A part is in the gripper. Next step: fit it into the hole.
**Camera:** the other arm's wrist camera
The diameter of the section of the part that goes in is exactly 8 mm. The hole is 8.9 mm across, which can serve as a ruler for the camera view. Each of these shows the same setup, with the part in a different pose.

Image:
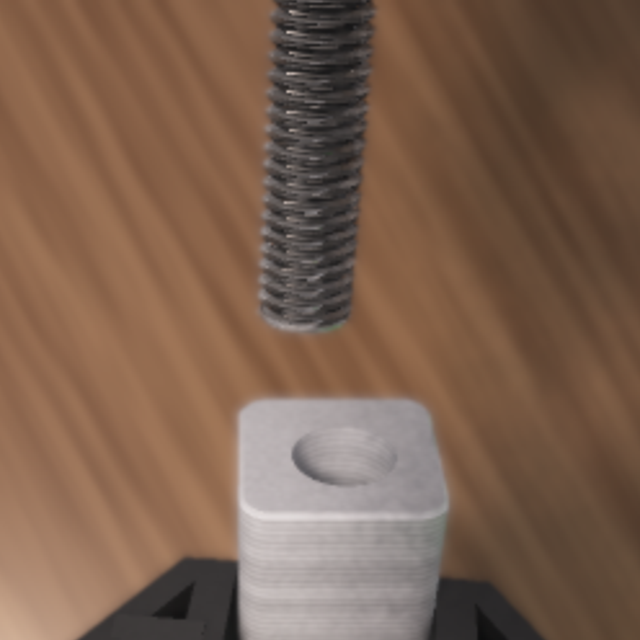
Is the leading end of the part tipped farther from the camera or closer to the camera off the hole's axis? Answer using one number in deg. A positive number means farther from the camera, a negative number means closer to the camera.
-5
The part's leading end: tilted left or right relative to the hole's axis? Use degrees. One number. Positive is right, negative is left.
-1
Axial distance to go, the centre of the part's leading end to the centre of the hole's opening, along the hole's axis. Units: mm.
9.6 mm

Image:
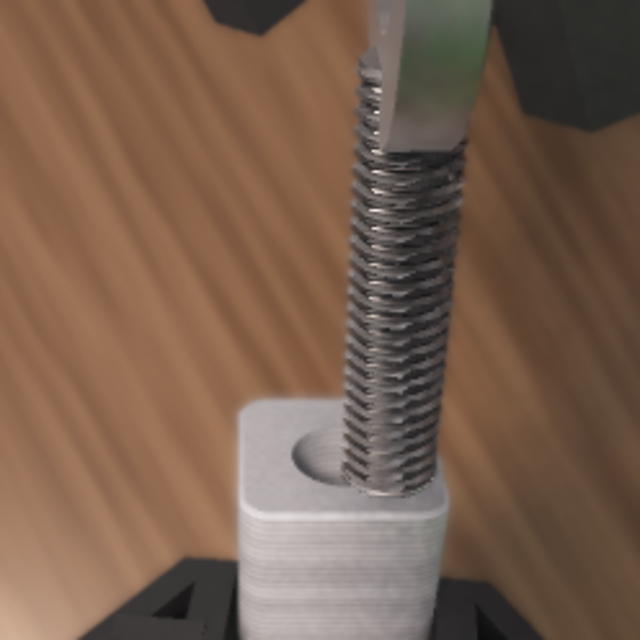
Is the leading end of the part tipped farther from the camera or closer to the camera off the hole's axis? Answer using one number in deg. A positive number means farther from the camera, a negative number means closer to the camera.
-2
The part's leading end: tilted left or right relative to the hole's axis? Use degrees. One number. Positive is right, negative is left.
2
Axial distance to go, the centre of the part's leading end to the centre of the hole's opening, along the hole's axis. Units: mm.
0.3 mm

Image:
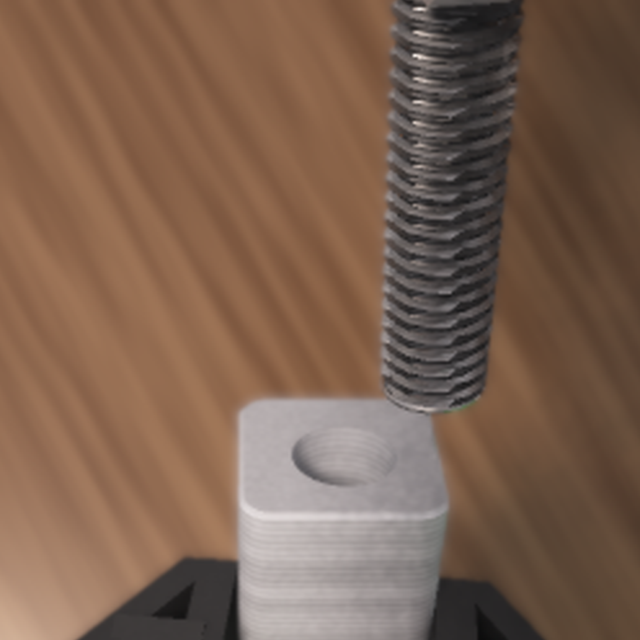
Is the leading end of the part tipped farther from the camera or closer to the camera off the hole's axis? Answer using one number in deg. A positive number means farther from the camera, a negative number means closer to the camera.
3
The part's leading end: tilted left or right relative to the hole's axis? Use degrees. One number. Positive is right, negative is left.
3
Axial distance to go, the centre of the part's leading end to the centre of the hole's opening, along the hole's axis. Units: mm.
10.9 mm

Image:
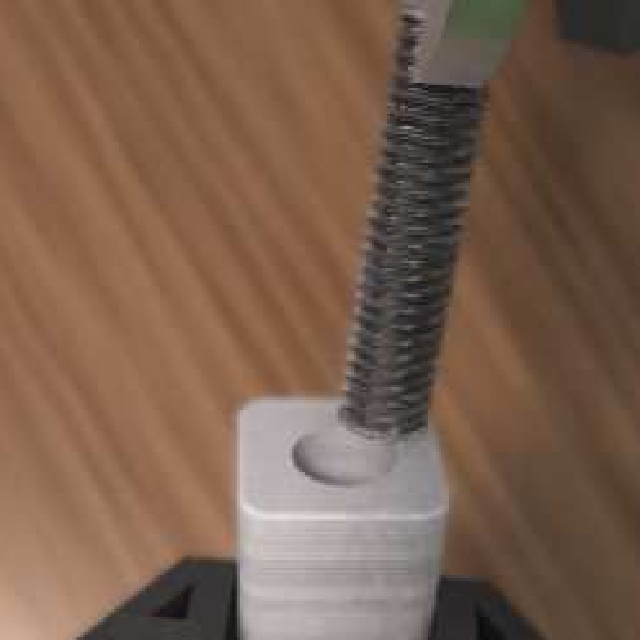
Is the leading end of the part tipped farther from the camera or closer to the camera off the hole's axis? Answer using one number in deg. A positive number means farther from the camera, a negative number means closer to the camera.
-9
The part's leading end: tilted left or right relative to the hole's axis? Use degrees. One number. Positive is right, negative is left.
-4
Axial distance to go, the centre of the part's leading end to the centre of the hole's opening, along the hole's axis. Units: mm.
0.8 mm

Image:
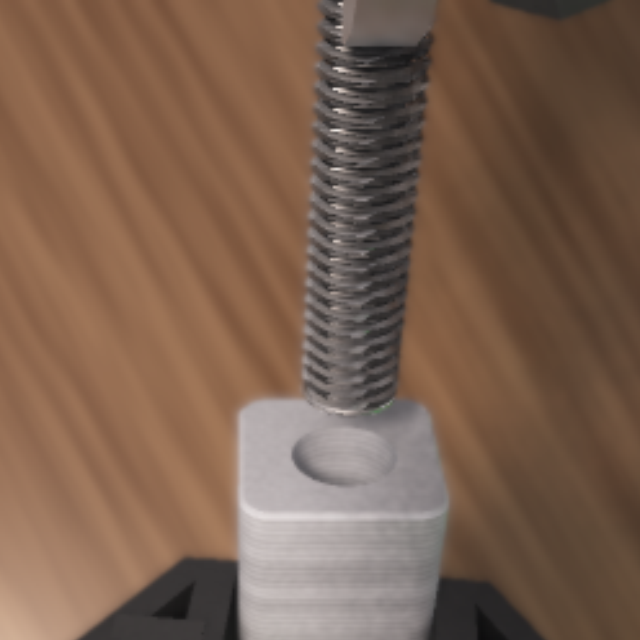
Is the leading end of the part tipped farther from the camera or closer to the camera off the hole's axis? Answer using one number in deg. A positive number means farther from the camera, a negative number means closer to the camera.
0
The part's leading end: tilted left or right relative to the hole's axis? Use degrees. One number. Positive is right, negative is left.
0
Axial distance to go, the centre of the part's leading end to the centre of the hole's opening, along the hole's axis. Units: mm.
6.0 mm

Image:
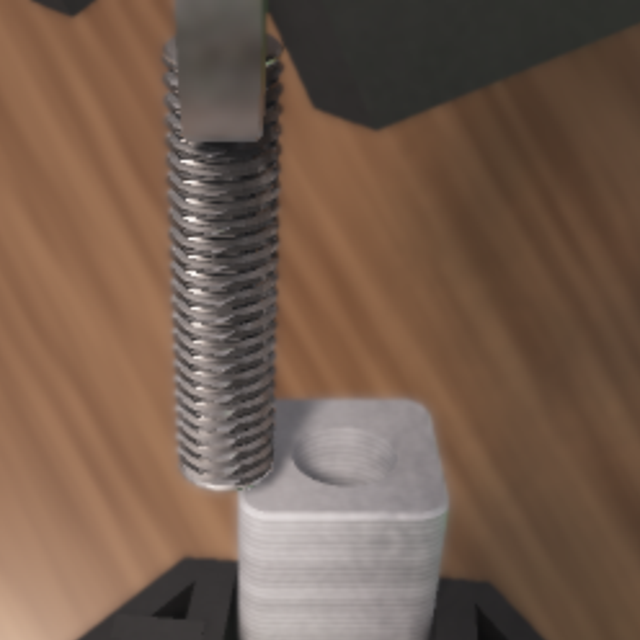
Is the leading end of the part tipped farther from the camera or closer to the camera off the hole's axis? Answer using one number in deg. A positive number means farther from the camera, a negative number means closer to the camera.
0
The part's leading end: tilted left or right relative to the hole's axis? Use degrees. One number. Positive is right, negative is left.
0
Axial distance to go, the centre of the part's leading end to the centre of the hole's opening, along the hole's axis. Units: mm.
1.7 mm

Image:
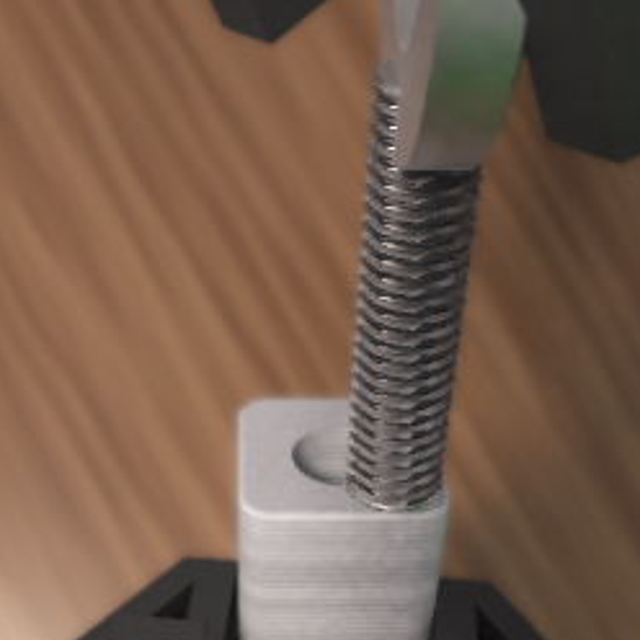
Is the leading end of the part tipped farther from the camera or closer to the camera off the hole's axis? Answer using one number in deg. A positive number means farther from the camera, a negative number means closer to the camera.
0
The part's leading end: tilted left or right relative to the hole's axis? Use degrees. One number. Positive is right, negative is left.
0
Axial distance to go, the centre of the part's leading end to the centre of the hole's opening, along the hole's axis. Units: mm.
0.2 mm

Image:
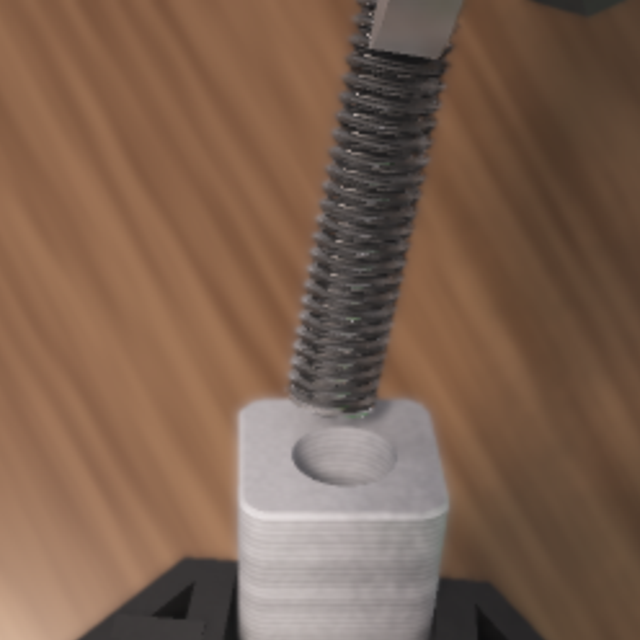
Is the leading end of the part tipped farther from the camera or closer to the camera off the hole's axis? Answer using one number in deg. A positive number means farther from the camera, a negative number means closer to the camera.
-9
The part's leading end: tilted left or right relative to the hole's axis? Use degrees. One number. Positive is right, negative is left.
-7
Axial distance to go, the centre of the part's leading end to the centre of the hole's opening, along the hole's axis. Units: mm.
3.2 mm
